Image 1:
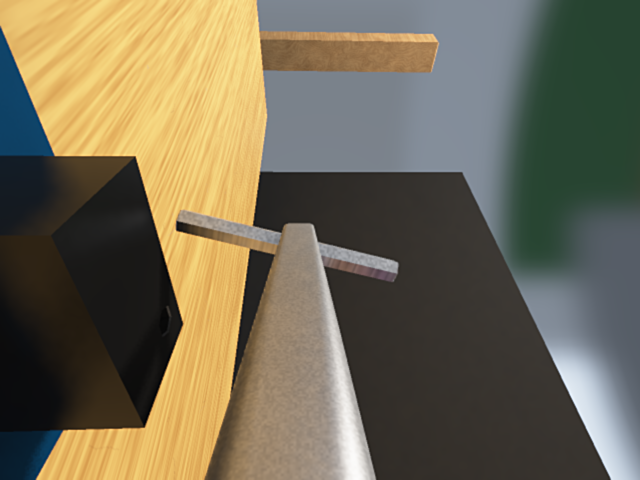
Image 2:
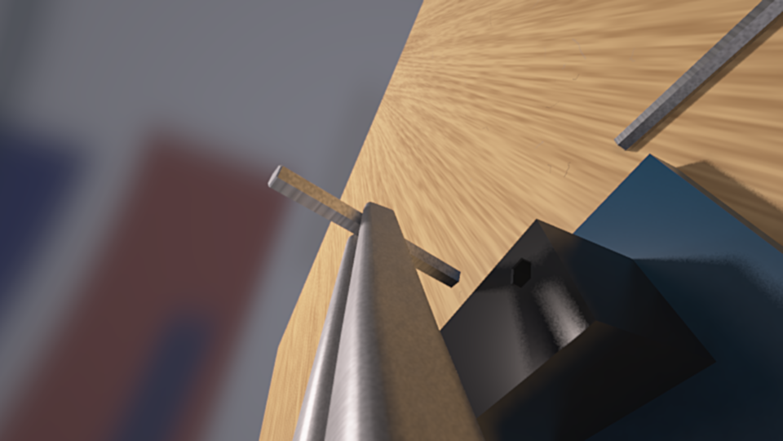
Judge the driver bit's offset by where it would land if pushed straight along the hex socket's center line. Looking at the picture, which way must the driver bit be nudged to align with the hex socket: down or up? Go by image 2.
Up
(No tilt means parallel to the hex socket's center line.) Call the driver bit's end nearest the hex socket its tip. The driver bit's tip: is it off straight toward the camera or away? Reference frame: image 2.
Away, by 12°.
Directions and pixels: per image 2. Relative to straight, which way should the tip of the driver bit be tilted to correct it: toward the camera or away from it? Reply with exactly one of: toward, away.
toward
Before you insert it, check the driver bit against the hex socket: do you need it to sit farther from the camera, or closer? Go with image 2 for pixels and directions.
Closer
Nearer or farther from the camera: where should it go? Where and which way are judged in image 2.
nearer
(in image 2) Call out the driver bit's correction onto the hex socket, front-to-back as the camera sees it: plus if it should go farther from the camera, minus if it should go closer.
-28.1 mm
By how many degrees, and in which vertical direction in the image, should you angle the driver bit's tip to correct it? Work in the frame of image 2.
9° up
